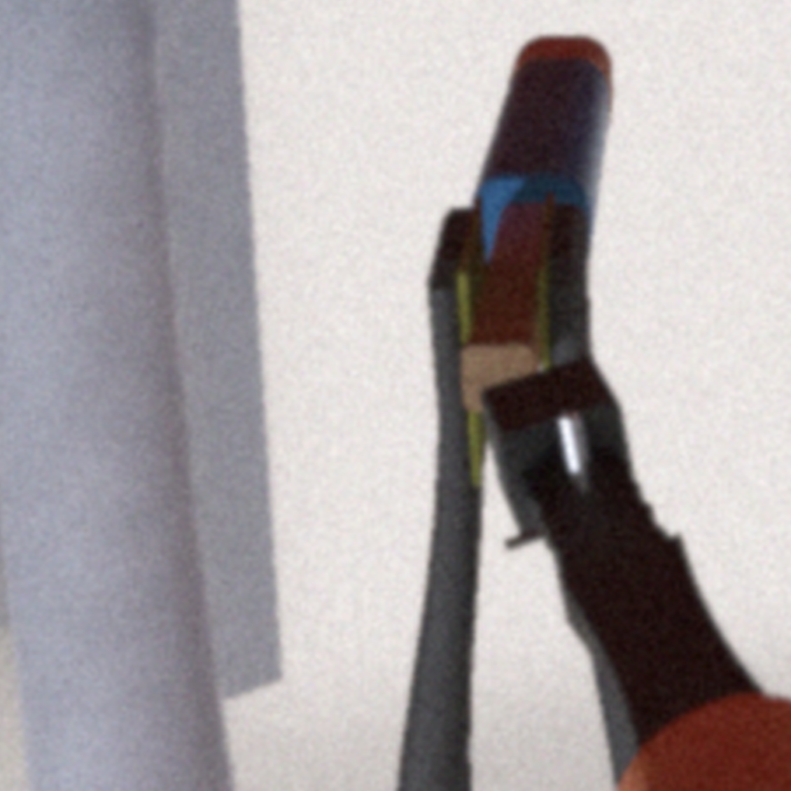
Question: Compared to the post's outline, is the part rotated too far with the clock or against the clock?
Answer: against

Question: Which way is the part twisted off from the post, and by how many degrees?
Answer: Counterclockwise, 8°

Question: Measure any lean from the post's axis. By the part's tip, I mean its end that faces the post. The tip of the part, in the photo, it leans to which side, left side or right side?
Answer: left

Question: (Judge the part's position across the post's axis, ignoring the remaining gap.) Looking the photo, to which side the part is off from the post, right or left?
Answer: Right

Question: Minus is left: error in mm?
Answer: 5.0 mm

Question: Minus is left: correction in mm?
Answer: -5.0 mm
